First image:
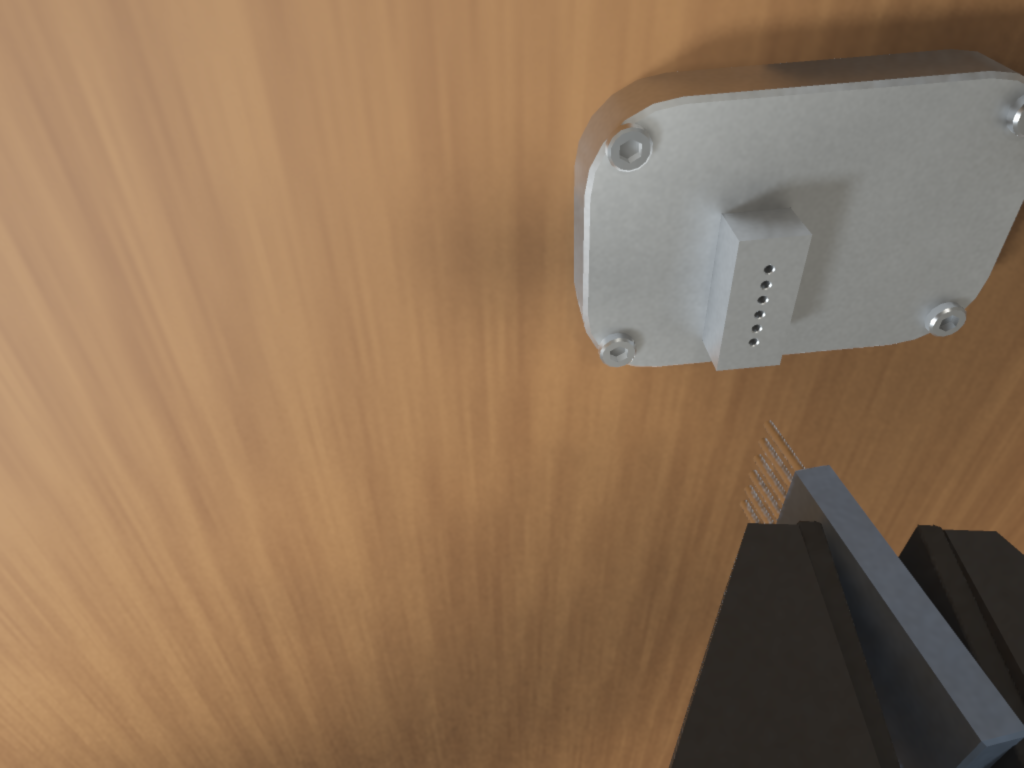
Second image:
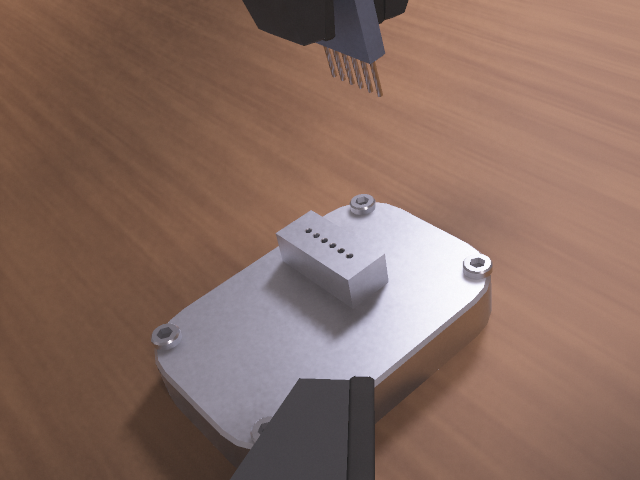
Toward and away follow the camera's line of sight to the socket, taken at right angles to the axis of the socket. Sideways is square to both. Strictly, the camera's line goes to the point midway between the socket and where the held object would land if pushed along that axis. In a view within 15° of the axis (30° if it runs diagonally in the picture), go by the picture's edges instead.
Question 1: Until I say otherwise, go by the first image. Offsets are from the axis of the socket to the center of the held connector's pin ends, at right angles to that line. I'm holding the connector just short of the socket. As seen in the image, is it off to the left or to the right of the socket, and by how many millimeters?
To the left, 9 mm
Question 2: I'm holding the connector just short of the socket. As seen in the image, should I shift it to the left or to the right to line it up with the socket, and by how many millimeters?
To the right, 9 mm
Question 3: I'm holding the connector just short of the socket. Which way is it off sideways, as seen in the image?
Left.
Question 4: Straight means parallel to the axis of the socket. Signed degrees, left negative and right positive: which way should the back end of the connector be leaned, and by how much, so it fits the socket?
-6.3°
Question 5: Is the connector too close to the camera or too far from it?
Too close
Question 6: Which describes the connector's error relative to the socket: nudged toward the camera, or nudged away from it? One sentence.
It's nudged toward the camera.
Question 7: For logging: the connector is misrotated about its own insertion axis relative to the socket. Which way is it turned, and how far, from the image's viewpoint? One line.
clockwise 2.1 degrees
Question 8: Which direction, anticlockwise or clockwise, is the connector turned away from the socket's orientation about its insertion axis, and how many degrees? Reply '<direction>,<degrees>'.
clockwise,2.1
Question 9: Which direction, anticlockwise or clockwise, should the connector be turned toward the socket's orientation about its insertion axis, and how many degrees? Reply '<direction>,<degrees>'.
anticlockwise,2.1
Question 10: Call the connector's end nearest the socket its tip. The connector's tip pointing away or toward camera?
toward
